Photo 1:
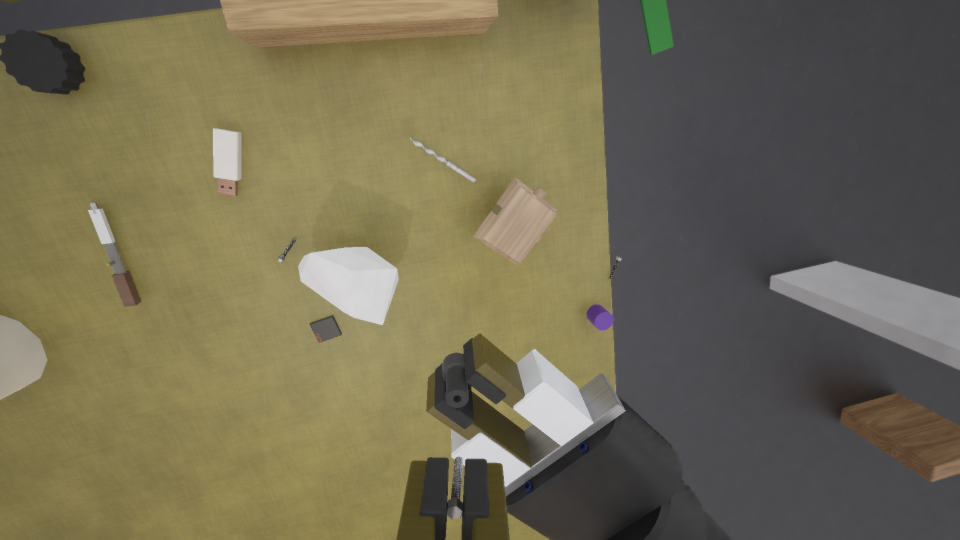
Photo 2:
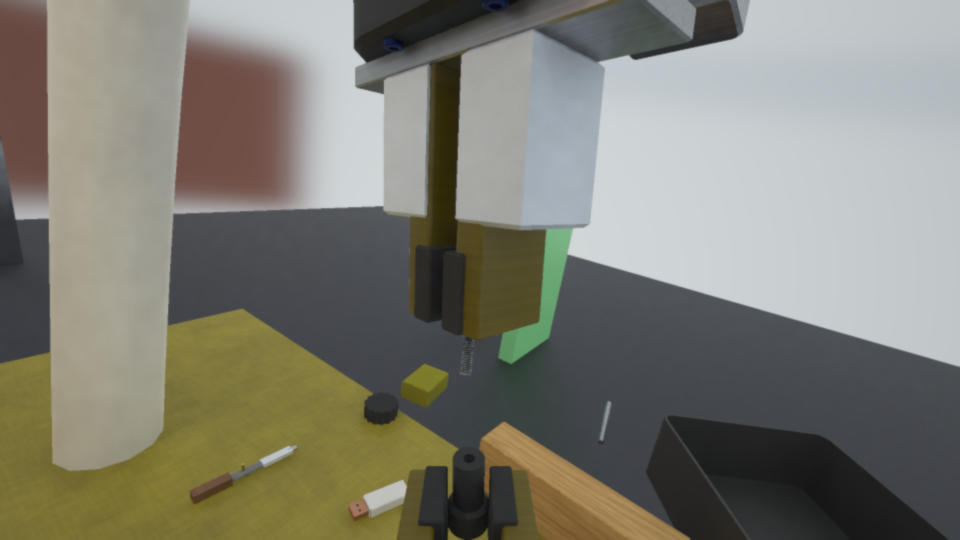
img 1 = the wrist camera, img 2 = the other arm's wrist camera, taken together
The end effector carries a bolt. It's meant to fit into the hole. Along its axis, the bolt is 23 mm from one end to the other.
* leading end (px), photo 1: [458, 459]
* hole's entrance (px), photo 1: [457, 398]
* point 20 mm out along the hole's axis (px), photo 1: [458, 437]
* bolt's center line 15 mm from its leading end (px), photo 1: [455, 493]
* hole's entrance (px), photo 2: [468, 458]
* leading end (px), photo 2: [465, 373]
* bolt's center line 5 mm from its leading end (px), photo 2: [467, 355]
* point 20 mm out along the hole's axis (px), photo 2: [469, 398]
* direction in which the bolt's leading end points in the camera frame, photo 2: [-0.09, 0.99, 0.09]
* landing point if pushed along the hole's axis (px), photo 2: [464, 461]
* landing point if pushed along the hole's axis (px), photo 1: [457, 402]
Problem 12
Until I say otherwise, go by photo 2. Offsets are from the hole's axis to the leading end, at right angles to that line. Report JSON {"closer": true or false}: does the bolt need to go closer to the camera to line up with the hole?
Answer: {"closer": false}
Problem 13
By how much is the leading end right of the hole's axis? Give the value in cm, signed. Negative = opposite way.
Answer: -0.12
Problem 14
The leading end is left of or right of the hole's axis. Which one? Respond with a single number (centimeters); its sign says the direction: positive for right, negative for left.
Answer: -0.12
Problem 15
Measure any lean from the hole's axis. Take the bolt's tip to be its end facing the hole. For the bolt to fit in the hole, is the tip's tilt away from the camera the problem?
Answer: No
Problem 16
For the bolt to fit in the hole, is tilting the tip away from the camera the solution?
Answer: Yes
